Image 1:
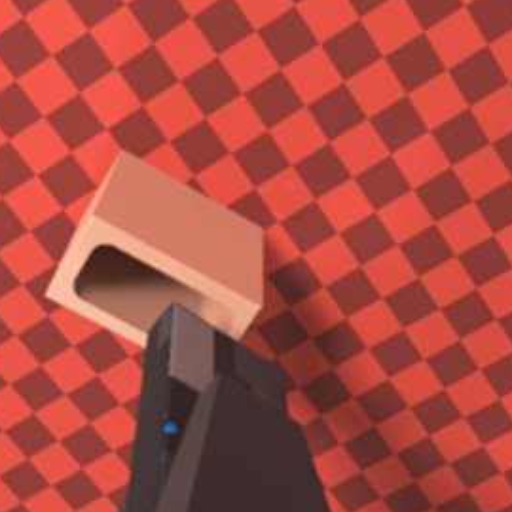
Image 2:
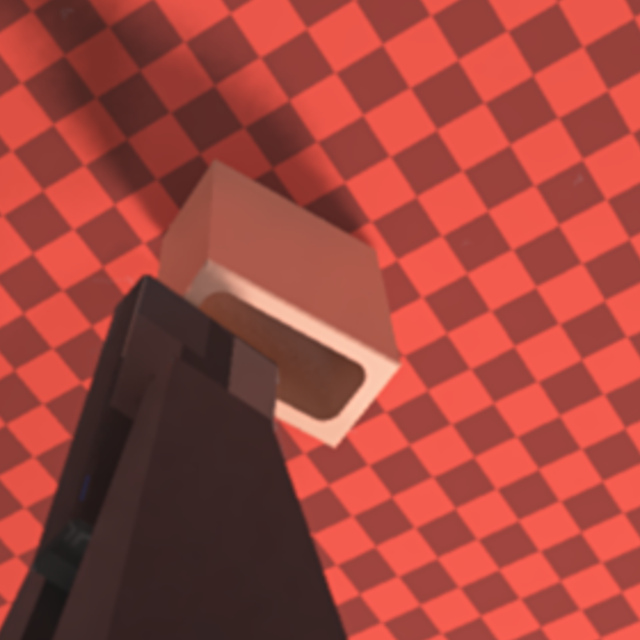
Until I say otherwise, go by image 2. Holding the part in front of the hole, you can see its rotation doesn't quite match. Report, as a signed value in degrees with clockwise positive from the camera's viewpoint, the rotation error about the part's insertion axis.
+6.1 degrees

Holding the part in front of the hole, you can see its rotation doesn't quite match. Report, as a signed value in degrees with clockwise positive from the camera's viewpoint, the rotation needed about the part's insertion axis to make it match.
-6.1 degrees

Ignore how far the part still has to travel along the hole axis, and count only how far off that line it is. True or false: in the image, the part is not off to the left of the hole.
False

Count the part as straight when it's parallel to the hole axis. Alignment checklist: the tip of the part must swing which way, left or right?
left

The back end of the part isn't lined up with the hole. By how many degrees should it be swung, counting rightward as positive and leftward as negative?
+2.8°

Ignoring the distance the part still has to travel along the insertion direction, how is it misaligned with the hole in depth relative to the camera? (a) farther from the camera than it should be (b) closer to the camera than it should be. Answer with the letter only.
b

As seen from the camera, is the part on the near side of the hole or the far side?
near
